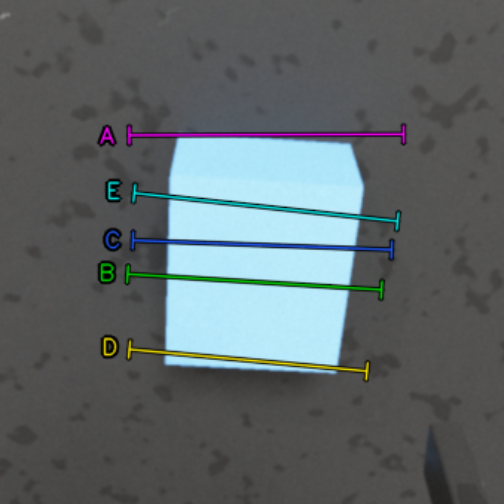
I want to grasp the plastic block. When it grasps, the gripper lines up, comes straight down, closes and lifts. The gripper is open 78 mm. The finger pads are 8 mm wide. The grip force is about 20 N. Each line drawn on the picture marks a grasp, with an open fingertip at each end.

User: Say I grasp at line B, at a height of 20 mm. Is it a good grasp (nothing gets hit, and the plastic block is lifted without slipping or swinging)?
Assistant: Yes.
